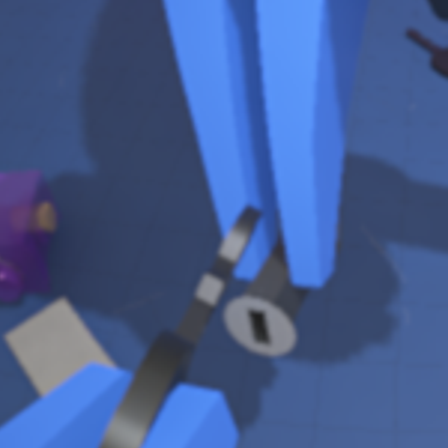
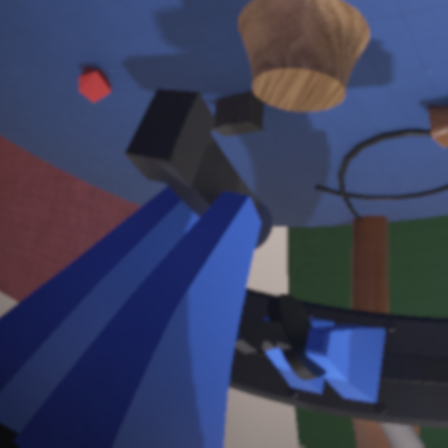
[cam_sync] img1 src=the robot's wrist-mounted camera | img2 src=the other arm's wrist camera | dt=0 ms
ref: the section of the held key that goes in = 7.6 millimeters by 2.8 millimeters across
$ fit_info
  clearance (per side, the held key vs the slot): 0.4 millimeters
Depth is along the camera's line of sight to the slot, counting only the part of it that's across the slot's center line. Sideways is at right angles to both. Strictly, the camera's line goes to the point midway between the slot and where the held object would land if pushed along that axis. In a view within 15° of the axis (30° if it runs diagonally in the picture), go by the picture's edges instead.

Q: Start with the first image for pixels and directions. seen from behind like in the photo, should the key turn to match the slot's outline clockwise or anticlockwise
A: anticlockwise
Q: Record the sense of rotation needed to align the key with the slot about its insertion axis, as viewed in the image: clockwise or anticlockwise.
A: anticlockwise
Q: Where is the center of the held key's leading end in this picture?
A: (253, 211)
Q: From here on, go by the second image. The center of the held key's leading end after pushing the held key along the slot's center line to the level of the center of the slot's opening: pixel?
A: (233, 335)
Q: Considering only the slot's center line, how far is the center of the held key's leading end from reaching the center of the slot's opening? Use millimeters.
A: 0.4 mm
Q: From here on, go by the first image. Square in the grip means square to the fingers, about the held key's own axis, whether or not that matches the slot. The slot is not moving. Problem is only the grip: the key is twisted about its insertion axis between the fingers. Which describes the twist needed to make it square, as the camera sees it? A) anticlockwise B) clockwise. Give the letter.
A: A
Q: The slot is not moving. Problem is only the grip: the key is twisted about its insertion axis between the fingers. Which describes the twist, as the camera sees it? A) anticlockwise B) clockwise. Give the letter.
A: B
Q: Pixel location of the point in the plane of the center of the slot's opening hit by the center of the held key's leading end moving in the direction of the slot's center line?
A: (254, 210)
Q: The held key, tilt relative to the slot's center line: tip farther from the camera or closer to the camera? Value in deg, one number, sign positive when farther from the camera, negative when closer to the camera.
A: -9
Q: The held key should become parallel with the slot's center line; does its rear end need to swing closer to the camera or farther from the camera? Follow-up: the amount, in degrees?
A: Closer, 9 degrees
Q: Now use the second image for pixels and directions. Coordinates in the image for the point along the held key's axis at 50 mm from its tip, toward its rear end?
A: (306, 336)
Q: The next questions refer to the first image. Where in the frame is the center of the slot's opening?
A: (259, 327)
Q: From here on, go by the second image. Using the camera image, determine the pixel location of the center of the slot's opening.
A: (244, 224)
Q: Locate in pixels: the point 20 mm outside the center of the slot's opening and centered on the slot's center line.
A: (273, 255)
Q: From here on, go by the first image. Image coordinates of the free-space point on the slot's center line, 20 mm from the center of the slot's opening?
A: (216, 406)
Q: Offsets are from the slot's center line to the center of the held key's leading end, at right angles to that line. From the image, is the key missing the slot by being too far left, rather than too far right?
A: Yes
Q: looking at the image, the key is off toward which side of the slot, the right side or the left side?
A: the left side
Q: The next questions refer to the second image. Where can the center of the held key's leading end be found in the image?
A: (234, 336)
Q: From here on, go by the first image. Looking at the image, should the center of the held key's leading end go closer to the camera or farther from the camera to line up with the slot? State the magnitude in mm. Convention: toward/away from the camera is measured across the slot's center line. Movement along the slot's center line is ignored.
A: Farther, 23.1 mm
